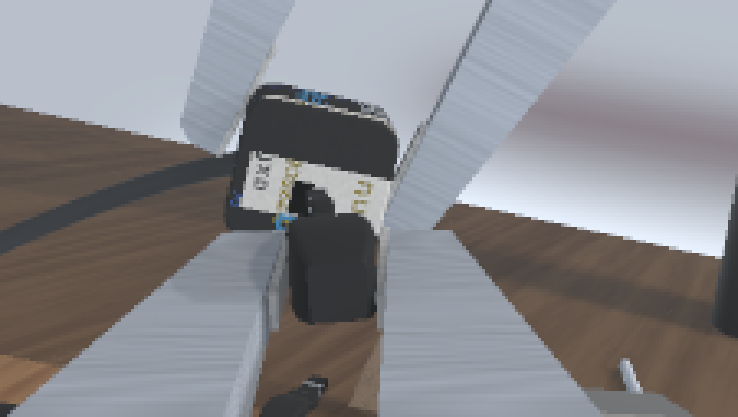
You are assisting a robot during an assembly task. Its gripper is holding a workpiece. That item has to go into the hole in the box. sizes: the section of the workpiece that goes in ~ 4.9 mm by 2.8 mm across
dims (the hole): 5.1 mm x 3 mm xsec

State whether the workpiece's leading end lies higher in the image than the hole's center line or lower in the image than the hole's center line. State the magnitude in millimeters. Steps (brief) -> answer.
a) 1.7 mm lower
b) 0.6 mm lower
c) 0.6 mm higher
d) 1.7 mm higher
Tip at [317, 206], hole at [300, 198]
Gap along the axis ≈ 11.8 mm
Pushed straight in, it lands at [315, 187]
Its miss has a component of 11.0 px up in the image
Scale that way ≈ 6.44 px/mm
Offset = 11.0 / 6.44 = 1.7 mm
Final answer: d

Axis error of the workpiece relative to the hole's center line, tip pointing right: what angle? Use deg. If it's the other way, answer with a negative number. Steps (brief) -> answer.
Tip at [317, 206]
50 mm back along its center line: [337, 288]
If it were straight, that would be at [327, 324]
The difference has a component of 10.2 px right
At about 9.78 px/mm, that's 10.2 / 9.78 = 1.0 mm
Its tail end leans asin(1.0 / 50) = 1° that way, so its tip points left
Final answer: -1

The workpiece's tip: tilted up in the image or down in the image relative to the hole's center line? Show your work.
Tip at [317, 206]
50 mm back along its center line: [337, 288]
If it were straight, that would be at [327, 324]
The difference has a component of 35.7 px up in the image
At about 9.4 px/mm, that's 35.7 / 9.4 = 3.8 mm
Its tail end leans asin(3.8 / 50) = 4° that way, so its tip points down in the image
Final answer: down

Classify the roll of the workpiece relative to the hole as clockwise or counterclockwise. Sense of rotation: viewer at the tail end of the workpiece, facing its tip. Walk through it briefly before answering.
Across its tip, its midline runs from [307, 207] to [326, 205]
Matched to the hole, that would run from [307, 204] to [326, 208]
So it's rolled about 16° counterclockwise
Final answer: counterclockwise

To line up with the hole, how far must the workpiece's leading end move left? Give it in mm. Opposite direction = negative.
2.3

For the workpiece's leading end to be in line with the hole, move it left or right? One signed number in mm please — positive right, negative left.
-2.3
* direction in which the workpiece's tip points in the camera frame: [-0.09, -0.08, 0.99]
